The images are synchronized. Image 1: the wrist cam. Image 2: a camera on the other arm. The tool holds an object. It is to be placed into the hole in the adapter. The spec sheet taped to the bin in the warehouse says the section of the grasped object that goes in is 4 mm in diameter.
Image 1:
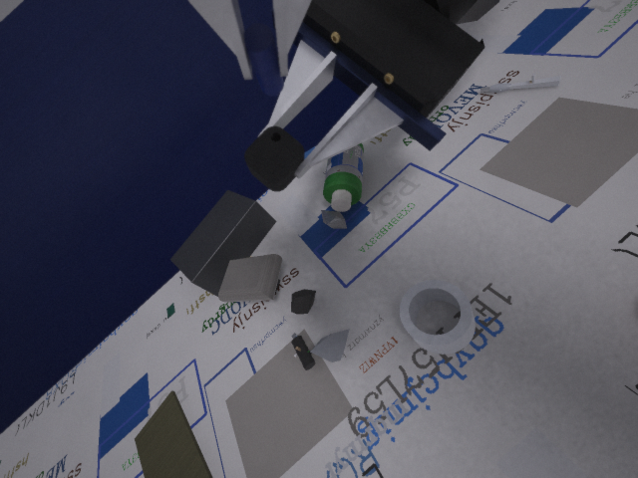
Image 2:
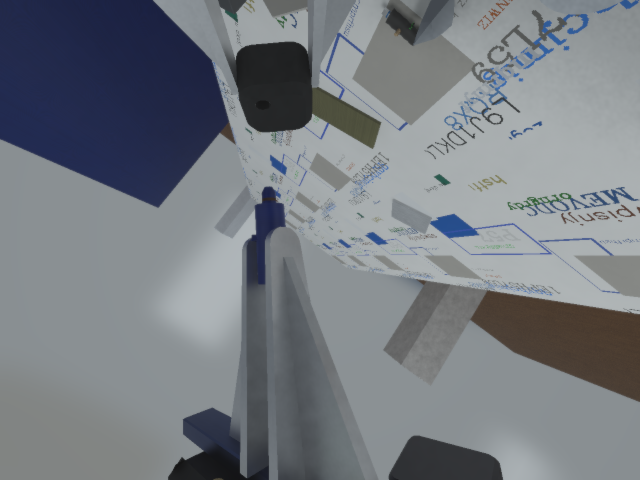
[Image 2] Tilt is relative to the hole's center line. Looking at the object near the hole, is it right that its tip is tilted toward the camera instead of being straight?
Yes

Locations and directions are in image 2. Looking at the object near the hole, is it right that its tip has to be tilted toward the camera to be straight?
No

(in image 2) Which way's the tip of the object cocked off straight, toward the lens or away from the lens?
Toward

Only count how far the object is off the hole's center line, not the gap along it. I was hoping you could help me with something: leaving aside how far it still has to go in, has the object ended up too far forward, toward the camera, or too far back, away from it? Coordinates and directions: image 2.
forward
